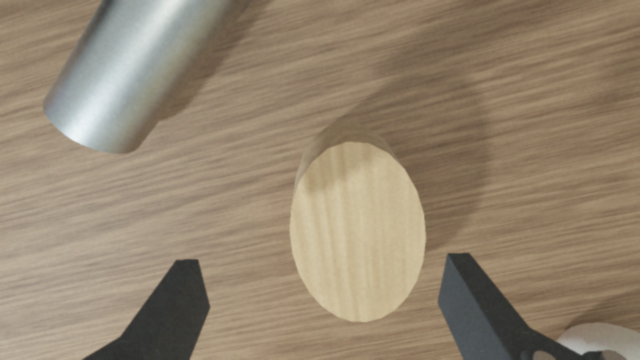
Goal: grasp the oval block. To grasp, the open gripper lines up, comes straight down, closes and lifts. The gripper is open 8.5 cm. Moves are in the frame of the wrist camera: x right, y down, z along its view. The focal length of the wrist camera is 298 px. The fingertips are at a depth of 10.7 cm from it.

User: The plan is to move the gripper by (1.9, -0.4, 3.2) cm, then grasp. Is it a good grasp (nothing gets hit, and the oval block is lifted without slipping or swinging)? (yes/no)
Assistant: no
